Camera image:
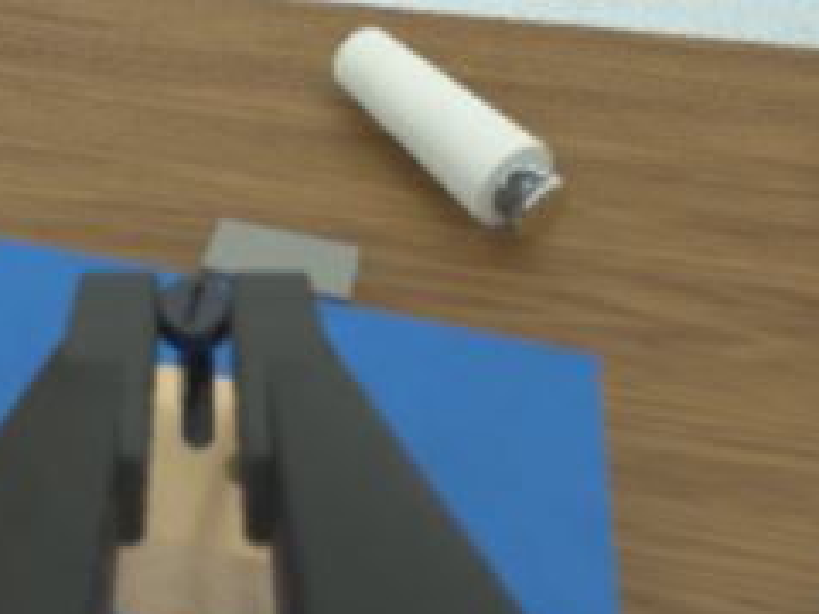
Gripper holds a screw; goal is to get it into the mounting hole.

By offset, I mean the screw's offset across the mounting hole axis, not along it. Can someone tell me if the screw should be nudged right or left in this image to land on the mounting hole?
It should be nudged right.
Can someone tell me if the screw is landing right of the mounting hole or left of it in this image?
It's landing left of it.
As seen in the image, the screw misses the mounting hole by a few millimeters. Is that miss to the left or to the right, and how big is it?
To the left, 6 mm
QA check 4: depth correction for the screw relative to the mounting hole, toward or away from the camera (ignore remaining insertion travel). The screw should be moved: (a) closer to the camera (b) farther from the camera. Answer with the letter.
a
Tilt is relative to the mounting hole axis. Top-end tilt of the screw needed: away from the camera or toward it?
The top end needs tilting 5° away from the camera.
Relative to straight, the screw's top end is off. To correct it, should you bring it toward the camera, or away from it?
away
